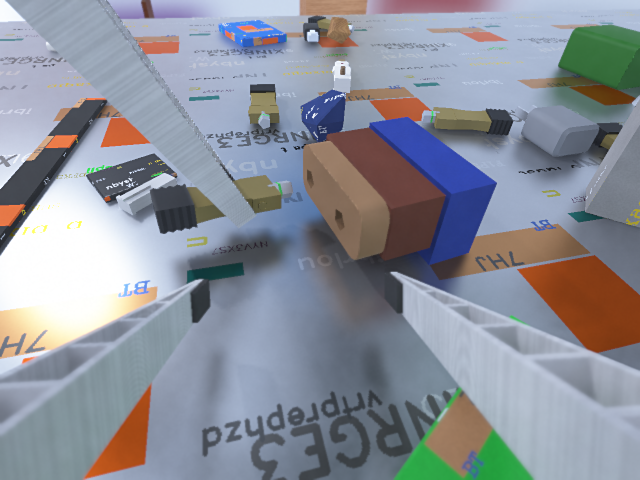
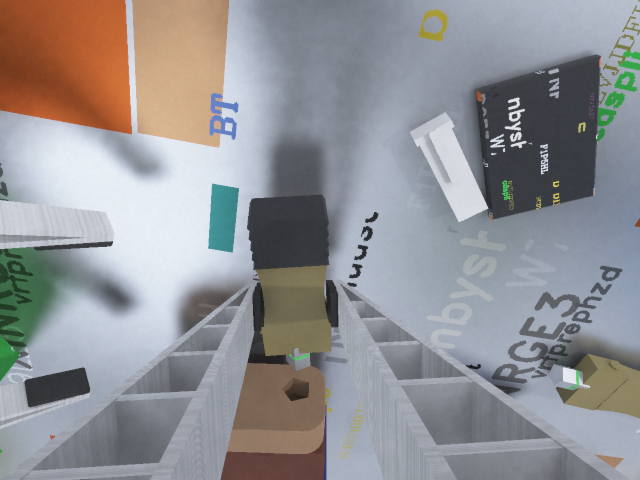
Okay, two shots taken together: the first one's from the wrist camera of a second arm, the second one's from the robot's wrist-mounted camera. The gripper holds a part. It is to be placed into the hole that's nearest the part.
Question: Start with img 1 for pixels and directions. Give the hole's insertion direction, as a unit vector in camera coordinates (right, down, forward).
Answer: [0.92, -0.23, 0.31]
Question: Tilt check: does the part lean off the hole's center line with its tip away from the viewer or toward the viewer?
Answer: Away
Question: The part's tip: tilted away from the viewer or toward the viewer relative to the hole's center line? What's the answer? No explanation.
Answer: Away
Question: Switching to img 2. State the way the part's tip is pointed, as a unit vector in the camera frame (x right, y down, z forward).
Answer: [0.02, 0.79, 0.61]
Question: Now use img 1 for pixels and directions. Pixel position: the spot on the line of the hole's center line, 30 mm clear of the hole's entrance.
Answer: [249, 190]
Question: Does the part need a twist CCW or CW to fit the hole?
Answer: It needs a 4.8° twist CW.
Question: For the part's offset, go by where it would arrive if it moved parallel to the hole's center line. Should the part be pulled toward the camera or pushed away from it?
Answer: pulled
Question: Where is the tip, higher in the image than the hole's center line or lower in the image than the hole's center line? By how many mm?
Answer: Lower, 2.6 mm
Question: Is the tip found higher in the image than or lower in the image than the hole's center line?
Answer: Lower
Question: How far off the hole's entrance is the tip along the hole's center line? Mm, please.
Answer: 10.1 mm
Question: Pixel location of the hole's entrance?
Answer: [309, 178]
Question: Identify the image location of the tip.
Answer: [289, 188]
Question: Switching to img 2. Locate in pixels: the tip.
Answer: [299, 360]
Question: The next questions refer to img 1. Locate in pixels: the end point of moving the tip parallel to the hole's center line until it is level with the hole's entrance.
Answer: [309, 184]
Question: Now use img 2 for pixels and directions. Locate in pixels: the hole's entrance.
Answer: [296, 389]
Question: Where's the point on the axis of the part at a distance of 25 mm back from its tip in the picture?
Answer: [295, 309]
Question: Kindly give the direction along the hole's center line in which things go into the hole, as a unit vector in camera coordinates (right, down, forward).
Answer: [-0.04, 0.84, 0.54]
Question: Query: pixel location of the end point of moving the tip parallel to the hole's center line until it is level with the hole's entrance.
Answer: [299, 380]
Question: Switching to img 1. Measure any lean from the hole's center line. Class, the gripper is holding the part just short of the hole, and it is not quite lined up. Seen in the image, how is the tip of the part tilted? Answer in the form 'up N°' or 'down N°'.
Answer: down 1.8°
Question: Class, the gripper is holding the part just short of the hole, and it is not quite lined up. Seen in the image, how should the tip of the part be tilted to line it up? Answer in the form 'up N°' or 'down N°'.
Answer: up 1.8°
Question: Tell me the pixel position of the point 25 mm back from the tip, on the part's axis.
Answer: [239, 196]
